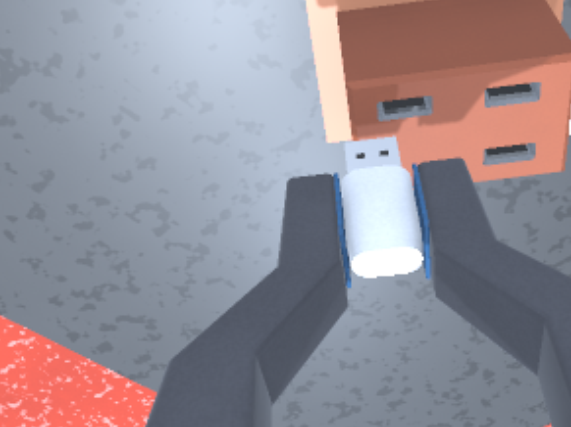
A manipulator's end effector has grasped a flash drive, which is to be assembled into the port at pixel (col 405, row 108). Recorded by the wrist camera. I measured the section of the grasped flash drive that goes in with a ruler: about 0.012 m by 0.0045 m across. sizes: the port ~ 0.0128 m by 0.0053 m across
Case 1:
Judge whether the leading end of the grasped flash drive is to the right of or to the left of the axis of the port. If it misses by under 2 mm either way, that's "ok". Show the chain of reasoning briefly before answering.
Tip at (370, 146), port at (405, 108)
Gap along the axis ≈ 4.4 mm
Pushed straight in, it lands at (369, 135)
Its miss has a component of 40.6 px left
Scale that way ≈ 4.32 px/mm
Offset = 40.6 / 4.32 = 9.4 mm
=> left
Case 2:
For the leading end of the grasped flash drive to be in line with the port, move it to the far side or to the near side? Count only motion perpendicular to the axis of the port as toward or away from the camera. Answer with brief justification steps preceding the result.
Tip at (370, 146), port at (405, 108)
Gap along the axis ≈ 4.4 mm
Pushed straight in, it lands at (369, 135)
Its miss has a component of 19.1 px to the far side
Scale that way ≈ 3.53 px/mm
Offset = 19.1 / 3.53 = 5.4 mm
=> near side
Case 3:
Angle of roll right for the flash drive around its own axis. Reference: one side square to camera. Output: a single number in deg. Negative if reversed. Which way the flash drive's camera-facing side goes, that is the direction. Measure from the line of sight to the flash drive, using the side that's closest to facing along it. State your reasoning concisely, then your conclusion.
Across its tip, its midline runs from (344, 149) to (396, 143)
Square to the camera, that would run from (345, 149) to (396, 142)
So it's rolled about 2° right
=> 2
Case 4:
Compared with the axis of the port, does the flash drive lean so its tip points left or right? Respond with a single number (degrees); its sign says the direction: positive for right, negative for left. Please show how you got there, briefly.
Tip at (370, 146)
30 mm back along its center line: (384, 240)
If it were straight, that would be at (384, 235)
The difference has a component of 1.7 px left
At about 5.0 px/mm, that's 1.7 / 5.0 = 0.3 mm
Its tail end leans asin(0.3 / 30) = 1° that way, so its tip points right
=> 1
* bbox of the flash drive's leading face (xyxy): [343, 135, 397, 156]
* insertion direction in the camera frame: [-0.06, -0.65, 0.76]
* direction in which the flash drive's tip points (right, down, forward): [-0.06, -0.69, 0.73]
